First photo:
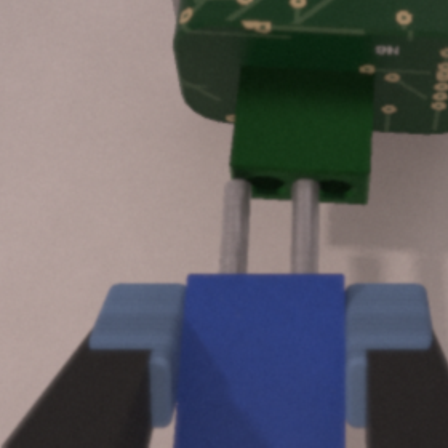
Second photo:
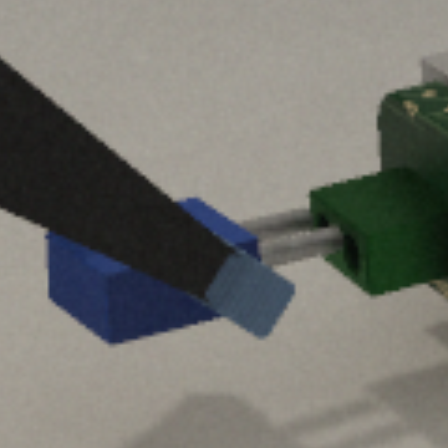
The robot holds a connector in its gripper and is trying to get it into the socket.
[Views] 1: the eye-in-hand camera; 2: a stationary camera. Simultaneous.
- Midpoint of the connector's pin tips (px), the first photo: (271, 186)
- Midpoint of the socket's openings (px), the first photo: (299, 187)
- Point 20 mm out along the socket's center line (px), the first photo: (286, 354)
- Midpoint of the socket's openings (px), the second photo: (337, 243)
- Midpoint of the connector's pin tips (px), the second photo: (322, 228)
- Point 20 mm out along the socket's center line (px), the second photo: (190, 282)
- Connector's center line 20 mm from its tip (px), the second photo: (179, 263)
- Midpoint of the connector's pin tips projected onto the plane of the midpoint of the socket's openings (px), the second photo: (325, 227)
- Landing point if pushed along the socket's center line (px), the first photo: (272, 182)
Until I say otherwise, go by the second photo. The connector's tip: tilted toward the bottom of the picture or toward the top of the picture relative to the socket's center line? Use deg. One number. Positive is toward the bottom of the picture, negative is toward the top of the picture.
+0.8
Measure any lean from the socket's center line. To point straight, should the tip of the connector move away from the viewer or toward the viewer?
toward
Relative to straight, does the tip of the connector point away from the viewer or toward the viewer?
away
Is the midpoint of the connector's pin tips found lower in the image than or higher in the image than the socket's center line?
Higher
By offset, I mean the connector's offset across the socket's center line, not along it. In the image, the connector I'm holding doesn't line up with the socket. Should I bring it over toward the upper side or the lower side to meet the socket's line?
lower
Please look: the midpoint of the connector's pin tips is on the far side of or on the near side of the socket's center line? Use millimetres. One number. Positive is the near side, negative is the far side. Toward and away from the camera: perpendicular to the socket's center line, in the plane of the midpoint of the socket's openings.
-3
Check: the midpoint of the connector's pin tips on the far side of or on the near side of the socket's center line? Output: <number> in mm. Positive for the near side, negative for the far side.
-3
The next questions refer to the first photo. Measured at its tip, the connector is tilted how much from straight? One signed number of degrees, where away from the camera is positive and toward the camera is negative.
+2.6°
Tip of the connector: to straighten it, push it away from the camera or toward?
Toward
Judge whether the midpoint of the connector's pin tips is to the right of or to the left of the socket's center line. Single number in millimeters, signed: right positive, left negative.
-3
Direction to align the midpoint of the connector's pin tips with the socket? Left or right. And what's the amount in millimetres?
3 mm right
